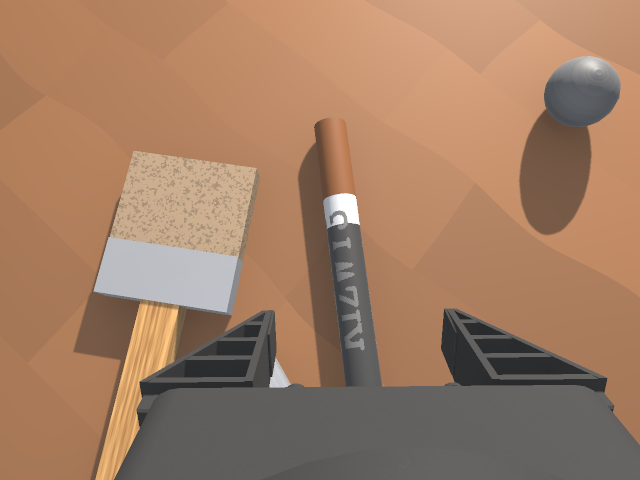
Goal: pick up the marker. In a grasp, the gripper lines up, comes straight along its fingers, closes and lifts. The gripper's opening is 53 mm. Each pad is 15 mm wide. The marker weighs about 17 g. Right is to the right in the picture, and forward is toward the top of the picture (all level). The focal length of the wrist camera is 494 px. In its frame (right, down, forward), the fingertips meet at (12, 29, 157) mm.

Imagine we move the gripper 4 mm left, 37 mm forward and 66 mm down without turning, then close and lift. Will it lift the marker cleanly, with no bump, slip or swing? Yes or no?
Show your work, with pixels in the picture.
Open fingertips: (283, 263) and (397, 262)
Their height above the table: 9 mm
Way in: clear.
The fingers overlap it by 14 mm from their tips.
Width at the pads: 15 mm
Once gripped, the pads press on it about 5° from head-on.
Weight: about 17 g
Center of mass: (347, 258)
The pads can hold that.
Answer: Yes

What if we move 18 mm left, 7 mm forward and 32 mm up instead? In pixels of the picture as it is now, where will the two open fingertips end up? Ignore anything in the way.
(196, 293) and (399, 290)

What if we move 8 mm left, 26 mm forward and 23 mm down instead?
(263, 265) and (404, 263)

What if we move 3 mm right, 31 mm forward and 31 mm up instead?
(277, 208) and (470, 206)
